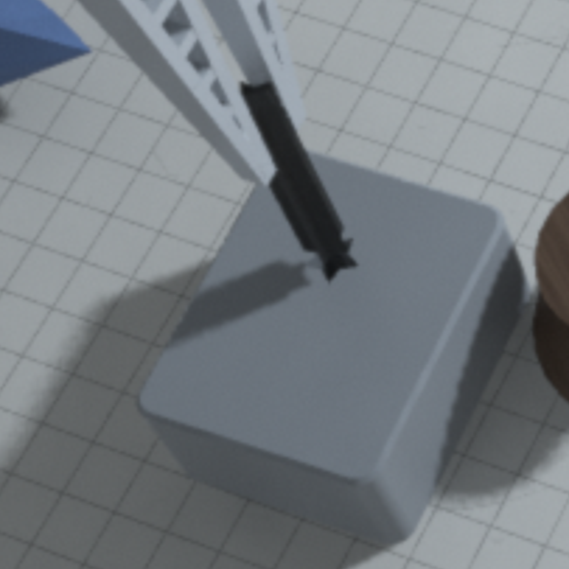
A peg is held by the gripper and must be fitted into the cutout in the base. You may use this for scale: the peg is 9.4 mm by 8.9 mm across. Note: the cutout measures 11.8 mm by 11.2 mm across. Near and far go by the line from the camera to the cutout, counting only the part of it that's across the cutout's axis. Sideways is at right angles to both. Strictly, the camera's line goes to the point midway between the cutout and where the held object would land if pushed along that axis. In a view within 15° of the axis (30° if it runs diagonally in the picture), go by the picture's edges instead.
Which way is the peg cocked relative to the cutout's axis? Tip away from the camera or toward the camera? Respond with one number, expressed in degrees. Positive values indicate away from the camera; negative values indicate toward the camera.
0
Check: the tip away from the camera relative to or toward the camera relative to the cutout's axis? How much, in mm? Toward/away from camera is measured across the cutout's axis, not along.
0 mm
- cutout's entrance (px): [332, 258]
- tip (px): [327, 244]
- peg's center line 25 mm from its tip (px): [293, 179]
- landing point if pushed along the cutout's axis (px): [334, 258]
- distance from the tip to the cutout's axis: 0 mm
